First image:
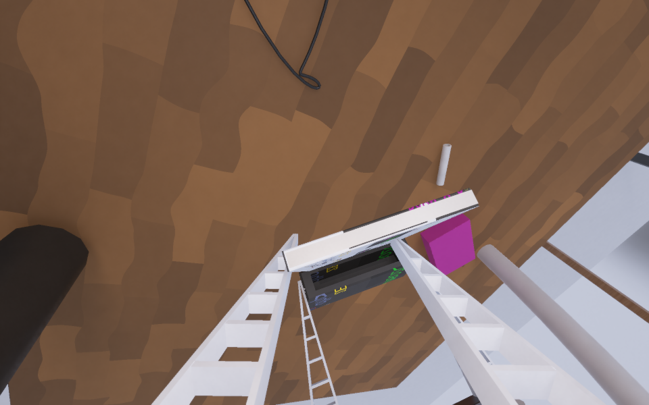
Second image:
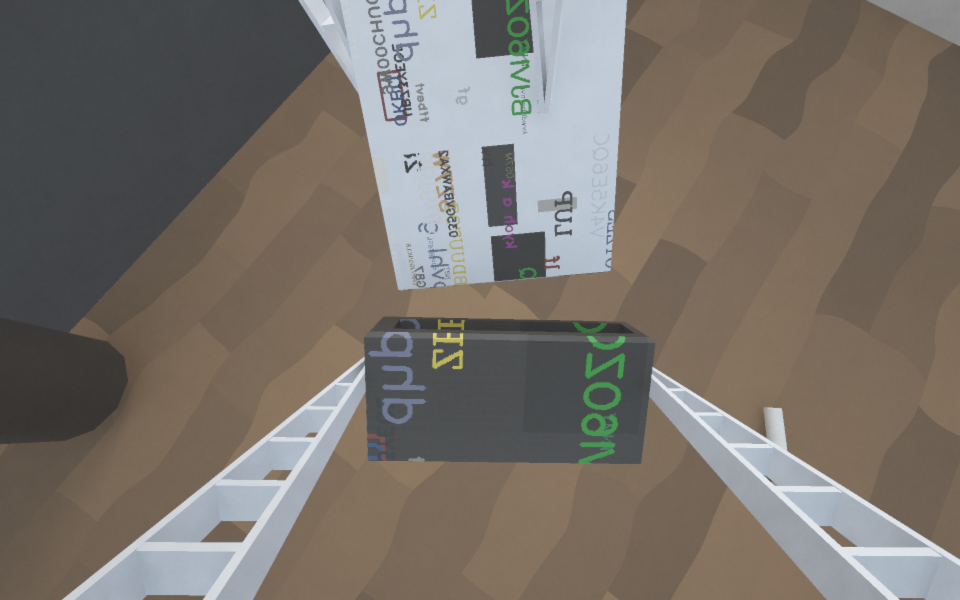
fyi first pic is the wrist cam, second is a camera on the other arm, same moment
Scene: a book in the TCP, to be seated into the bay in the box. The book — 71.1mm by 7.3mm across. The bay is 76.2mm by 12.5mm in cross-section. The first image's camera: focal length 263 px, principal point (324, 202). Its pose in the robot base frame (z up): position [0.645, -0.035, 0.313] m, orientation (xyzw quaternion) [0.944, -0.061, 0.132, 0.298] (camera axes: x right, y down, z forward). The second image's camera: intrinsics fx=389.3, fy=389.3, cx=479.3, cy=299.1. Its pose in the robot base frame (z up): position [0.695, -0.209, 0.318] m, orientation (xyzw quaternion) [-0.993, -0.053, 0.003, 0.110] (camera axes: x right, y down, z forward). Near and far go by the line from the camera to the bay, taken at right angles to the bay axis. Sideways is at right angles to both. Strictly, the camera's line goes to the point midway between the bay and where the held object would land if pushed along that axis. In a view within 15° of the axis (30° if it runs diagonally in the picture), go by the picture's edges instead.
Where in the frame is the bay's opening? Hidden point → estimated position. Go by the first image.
(361, 265)
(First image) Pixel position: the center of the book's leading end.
(355, 249)
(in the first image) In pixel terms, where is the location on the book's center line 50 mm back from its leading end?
(363, 242)
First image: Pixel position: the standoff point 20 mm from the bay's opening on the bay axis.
(365, 256)
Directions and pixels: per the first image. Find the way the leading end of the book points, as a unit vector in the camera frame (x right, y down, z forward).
[0.02, 0.25, 0.97]
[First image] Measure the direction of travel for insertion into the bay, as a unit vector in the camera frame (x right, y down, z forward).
[-0.01, 0.51, 0.86]
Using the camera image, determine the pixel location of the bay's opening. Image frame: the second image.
(513, 325)
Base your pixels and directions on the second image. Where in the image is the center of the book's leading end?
(503, 277)
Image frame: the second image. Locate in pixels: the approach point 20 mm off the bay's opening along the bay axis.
(515, 265)
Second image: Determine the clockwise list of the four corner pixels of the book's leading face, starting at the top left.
(402, 282), (603, 264), (610, 272), (398, 291)
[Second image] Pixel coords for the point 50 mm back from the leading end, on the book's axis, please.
(491, 116)
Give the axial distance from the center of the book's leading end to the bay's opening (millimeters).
14.9 mm
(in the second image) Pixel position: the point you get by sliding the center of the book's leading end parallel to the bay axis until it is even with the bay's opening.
(501, 319)
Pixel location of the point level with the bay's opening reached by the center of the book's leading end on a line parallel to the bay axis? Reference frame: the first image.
(352, 256)
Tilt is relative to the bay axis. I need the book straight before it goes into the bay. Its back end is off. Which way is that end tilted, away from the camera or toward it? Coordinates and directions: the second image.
Toward the camera.
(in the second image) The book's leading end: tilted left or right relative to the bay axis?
right
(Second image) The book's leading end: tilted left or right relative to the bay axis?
right
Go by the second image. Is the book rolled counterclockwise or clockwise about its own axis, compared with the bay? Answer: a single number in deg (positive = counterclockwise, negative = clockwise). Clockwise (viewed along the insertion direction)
-1
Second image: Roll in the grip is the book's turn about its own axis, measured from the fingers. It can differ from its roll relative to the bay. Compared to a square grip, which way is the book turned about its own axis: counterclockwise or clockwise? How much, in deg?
counterclockwise, 20°
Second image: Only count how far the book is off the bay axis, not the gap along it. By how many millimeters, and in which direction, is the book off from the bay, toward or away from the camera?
8.0 mm away from the camera
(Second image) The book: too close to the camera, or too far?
Too far
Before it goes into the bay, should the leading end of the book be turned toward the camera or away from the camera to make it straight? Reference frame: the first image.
toward
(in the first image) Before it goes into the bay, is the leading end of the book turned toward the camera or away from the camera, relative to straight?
away
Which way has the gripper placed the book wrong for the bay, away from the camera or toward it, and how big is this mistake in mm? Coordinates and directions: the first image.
Away from the camera, 4.0 mm.
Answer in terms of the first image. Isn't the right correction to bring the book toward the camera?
Yes
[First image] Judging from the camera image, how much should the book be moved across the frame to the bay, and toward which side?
8.1 mm toward the right
